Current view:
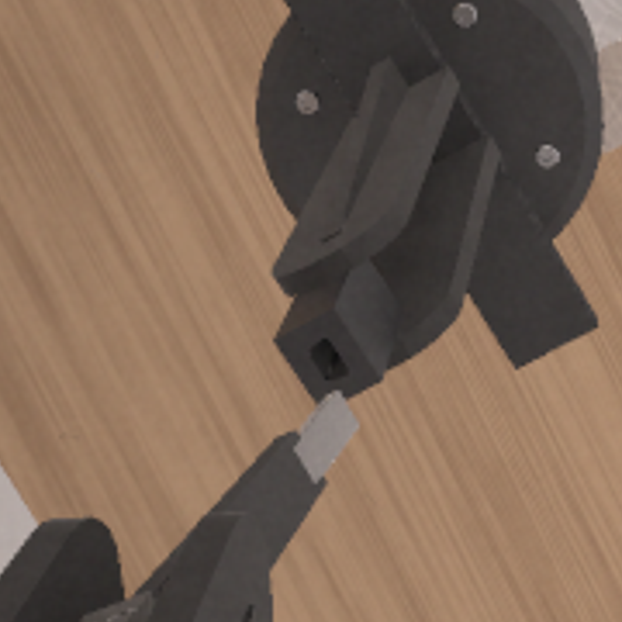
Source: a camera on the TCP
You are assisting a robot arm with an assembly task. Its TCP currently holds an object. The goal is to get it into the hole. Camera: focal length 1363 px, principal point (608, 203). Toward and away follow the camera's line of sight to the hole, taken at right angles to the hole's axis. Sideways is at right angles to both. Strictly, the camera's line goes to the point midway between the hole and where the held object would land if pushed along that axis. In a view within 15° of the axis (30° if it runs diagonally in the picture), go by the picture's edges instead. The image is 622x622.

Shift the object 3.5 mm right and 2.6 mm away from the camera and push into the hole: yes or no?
No. That move goes the wrong way. Tilt the object's back end 10° right and 6° towards the camera, pivoting on its leading end. Move the object 3.5 mm left and 2.6 mm away from the camera. Then push it straight in.
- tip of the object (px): (340, 411)
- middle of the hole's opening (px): (327, 361)
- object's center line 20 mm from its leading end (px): (270, 501)
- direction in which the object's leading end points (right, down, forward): [0.18, -0.32, 0.93]
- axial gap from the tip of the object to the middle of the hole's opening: 16.7 mm
